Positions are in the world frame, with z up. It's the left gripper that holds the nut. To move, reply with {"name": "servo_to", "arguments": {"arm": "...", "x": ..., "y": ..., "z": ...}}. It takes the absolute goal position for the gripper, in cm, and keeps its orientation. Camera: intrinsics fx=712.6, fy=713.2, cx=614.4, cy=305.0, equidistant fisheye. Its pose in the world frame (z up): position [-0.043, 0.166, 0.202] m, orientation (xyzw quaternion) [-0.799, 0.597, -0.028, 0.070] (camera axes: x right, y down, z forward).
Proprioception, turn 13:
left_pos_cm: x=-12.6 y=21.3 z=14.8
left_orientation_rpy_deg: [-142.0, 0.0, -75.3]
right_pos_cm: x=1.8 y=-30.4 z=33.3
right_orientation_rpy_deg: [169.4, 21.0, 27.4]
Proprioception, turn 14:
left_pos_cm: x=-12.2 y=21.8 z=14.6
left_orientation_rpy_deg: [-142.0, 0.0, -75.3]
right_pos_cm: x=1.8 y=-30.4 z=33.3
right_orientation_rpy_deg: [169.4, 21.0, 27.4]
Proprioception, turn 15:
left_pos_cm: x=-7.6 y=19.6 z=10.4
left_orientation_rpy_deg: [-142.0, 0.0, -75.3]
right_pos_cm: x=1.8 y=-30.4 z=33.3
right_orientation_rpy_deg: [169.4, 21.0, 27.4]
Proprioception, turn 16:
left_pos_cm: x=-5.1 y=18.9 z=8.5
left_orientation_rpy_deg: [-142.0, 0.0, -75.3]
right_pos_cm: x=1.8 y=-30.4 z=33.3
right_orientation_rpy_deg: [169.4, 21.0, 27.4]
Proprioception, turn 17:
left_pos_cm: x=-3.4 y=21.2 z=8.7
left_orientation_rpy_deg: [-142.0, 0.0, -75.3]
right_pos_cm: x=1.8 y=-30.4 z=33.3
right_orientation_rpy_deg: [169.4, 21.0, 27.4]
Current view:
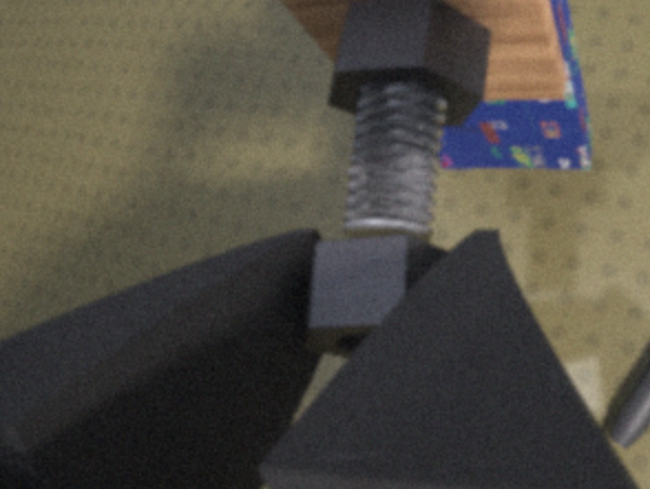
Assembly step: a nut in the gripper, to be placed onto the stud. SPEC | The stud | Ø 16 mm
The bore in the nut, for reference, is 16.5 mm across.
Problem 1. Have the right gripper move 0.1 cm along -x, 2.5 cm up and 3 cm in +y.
{"name": "servo_to", "arguments": {"arm": "right", "x": 1.7, "y": -27.4, "z": 35.8}}
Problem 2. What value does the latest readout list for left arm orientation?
[-142.0, 0.0, -75.3]
